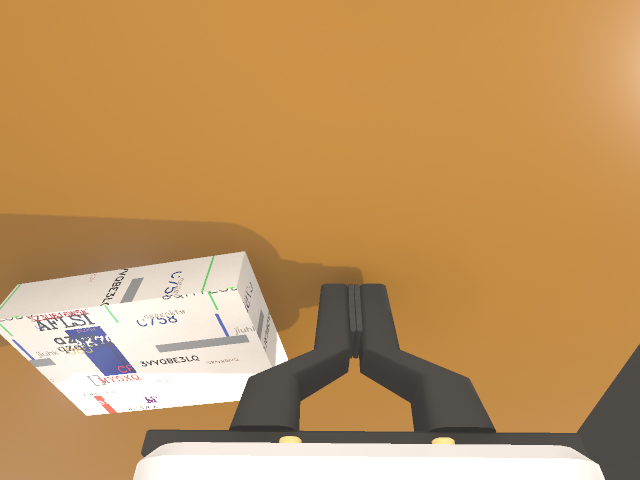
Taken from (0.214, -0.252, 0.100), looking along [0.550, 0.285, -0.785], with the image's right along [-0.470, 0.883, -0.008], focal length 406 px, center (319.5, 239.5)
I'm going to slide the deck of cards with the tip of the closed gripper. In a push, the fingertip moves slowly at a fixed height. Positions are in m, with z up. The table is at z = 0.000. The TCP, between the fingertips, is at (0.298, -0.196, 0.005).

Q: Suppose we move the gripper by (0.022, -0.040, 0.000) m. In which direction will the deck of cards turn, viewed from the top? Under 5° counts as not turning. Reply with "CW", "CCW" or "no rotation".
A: CCW

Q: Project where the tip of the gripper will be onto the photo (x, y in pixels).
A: (218, 299)
